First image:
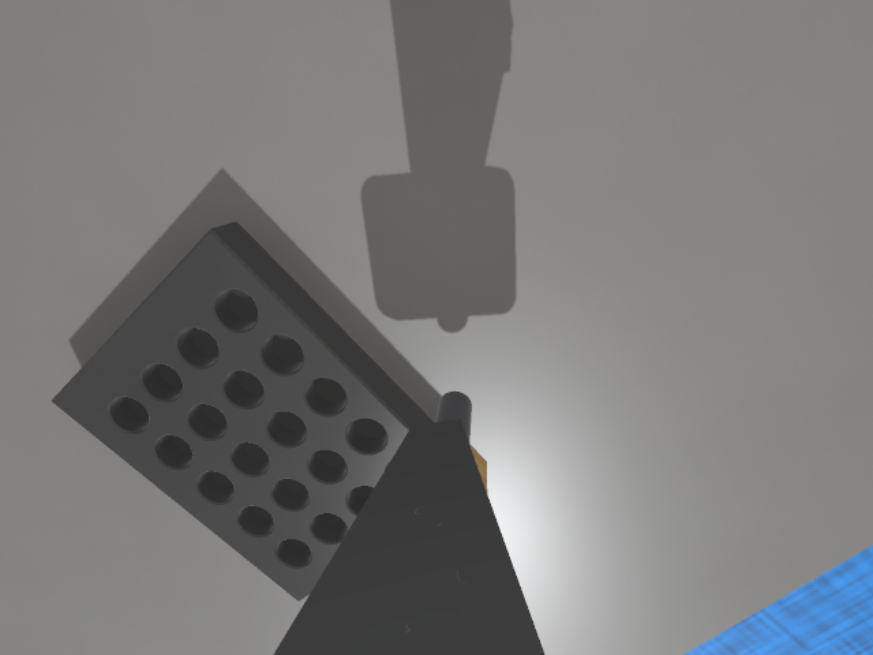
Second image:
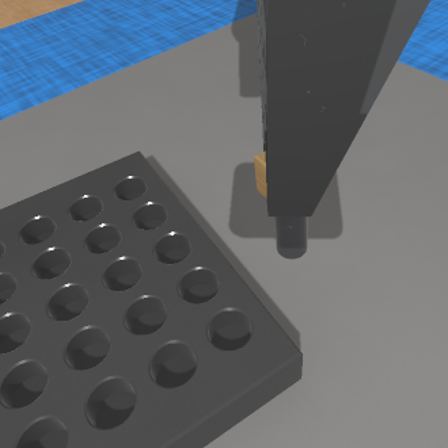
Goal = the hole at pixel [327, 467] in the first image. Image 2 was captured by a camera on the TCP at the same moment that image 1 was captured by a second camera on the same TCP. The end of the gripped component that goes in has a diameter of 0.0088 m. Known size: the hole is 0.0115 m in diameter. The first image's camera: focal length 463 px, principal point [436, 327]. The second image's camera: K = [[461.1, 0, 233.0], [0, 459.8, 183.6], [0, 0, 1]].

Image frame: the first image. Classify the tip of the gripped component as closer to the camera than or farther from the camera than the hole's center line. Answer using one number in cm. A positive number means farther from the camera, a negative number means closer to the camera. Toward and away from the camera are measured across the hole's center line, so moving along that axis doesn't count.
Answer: -3.31
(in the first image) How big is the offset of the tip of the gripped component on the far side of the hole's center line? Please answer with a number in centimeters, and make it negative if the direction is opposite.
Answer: -3.31
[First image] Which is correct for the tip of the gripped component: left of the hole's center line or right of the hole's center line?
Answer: right
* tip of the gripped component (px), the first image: [455, 406]
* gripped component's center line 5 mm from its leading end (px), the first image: [454, 416]
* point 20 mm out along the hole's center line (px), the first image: [304, 516]
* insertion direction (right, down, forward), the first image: [0.06, -0.34, 0.94]
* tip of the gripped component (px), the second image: [291, 246]
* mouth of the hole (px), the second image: [145, 314]
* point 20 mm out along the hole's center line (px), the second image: [128, 270]
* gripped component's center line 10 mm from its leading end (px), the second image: [290, 223]
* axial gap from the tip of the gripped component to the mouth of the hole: 0.39 cm
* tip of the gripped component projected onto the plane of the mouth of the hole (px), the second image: [291, 255]
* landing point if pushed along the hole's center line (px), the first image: [455, 398]
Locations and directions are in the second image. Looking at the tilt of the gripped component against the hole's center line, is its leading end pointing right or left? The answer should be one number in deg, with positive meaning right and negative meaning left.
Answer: 2
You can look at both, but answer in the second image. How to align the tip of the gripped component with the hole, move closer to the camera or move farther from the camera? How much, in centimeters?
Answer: closer, 1.16 cm
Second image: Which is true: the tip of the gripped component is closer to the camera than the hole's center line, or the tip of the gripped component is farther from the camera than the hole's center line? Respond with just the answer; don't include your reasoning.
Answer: farther
